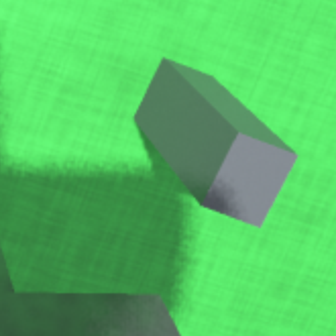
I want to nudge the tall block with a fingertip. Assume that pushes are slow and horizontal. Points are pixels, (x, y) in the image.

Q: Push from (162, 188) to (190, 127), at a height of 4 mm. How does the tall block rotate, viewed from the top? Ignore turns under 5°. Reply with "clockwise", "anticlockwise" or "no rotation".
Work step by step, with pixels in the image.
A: In the image, it goes mostly up.
The center of mass is at (207, 134). Projected to the push's height, it's at (176, 101).
The push's line passes right of the center of mass.
Pushing up, right of the center of mass, turns it counterclockwise.
Answer: anticlockwise
